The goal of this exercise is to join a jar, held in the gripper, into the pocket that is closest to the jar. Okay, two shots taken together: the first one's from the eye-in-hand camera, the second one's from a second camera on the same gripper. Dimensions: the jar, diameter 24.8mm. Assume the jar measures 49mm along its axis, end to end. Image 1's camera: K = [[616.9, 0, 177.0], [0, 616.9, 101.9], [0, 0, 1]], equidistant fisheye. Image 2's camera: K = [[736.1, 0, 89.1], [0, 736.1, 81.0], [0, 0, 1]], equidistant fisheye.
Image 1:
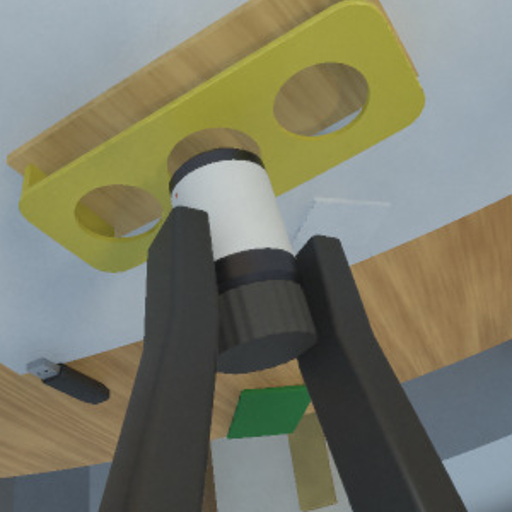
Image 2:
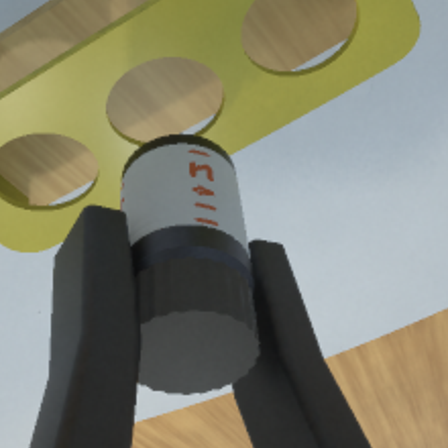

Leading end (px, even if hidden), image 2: (178, 175)
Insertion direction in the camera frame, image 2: [-0.06, -0.63, 0.78]
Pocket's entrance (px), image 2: (165, 105)
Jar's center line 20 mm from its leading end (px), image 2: (182, 238)
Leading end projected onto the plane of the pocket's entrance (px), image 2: (169, 134)
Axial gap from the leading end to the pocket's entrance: 12.9 mm
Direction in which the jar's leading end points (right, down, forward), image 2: [0.05, -0.52, 0.86]
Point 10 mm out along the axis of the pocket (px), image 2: (172, 135)
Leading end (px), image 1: (215, 173)
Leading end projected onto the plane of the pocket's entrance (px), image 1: (210, 139)
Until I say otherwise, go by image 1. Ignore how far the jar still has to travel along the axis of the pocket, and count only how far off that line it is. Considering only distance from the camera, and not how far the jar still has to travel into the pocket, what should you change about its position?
Move it farther from the camera
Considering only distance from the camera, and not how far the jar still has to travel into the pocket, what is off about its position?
It is too close to the camera
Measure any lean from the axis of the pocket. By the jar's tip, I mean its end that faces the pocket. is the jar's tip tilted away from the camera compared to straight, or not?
no
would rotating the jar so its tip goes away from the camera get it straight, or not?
yes
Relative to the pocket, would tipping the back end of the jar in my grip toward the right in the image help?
No
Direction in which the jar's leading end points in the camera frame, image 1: [-0.18, -0.72, 0.68]
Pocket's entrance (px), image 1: (214, 163)
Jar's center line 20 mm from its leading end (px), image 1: (233, 240)
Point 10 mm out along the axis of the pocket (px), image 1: (218, 189)
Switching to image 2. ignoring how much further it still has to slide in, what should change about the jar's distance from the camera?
make it closer
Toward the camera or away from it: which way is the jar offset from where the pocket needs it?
Away
